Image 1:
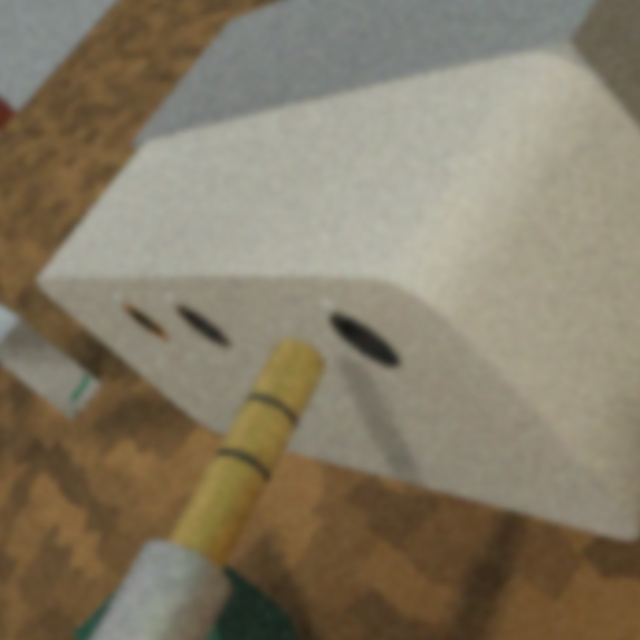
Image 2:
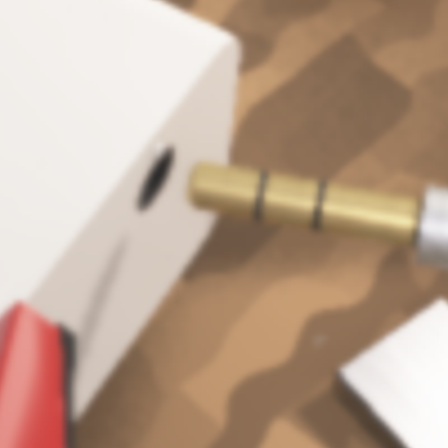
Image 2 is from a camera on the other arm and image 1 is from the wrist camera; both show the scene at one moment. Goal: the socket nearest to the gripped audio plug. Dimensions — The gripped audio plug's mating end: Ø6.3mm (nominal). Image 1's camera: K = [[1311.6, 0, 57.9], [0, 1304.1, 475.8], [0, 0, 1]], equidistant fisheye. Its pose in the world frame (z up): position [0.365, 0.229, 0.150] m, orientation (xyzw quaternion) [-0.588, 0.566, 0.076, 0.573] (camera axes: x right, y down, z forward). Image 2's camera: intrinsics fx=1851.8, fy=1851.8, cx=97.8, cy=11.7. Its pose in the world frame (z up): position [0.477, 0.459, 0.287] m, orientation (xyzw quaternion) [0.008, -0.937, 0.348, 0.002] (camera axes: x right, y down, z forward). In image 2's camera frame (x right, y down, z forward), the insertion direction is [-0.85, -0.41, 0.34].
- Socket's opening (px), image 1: (364, 340)
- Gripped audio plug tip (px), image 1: (303, 352)
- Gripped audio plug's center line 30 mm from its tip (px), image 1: (186, 570)
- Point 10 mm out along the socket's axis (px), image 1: (315, 409)
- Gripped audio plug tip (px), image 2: (189, 183)
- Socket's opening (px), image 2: (156, 178)
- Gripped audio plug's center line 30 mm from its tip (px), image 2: (420, 224)
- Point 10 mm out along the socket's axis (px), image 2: (221, 212)
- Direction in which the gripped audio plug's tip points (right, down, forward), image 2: [-0.97, -0.16, 0.16]
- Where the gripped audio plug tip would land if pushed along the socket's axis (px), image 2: (152, 164)
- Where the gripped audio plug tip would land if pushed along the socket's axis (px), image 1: (331, 313)
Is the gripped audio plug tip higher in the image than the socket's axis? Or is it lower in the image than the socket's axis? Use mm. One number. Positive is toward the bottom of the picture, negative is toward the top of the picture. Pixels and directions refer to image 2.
-1.5
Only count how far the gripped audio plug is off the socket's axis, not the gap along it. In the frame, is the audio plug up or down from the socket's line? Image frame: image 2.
It's up from the line in the frame.
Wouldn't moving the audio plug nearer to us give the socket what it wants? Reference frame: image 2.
No
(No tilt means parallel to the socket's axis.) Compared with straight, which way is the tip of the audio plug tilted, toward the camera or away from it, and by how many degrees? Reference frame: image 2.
Toward the camera, 9.5°
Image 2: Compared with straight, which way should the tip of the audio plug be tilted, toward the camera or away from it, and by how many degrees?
Away from the camera, 9.5°
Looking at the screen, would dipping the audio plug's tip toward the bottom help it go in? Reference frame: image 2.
No
